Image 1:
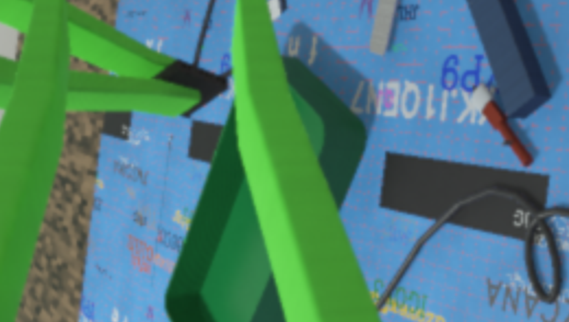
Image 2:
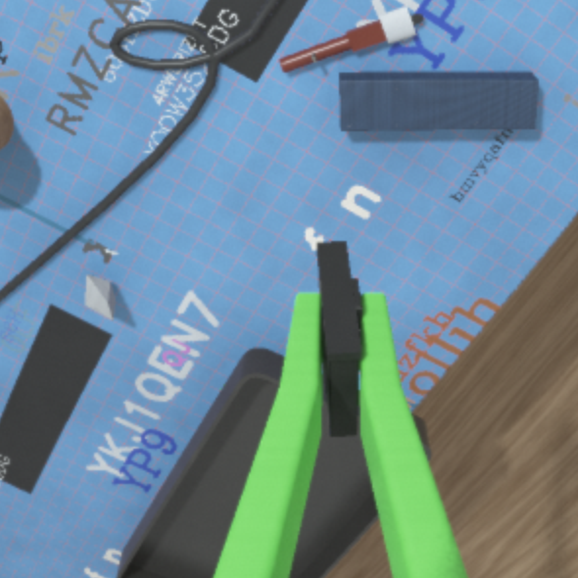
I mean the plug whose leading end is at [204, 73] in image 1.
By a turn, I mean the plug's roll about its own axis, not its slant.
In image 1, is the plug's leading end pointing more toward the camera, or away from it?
Toward
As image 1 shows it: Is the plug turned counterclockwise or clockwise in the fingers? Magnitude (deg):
Clockwise, 5°
